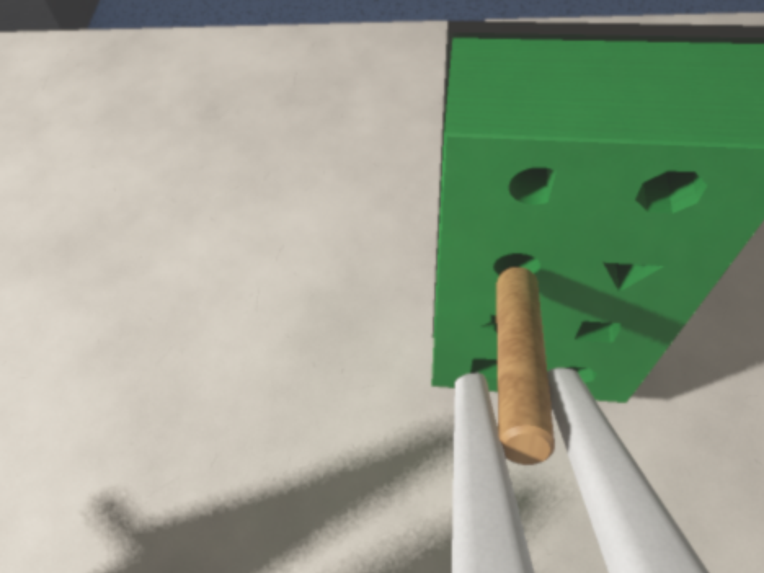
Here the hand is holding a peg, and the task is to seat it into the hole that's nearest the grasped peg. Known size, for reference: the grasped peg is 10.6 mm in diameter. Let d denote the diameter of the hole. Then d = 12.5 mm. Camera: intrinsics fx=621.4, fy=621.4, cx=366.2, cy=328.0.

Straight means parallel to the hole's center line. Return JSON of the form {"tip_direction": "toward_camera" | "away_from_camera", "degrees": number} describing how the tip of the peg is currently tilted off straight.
{"tip_direction": "away_from_camera", "degrees": 25}

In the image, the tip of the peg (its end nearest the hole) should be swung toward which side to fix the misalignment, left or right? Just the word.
right
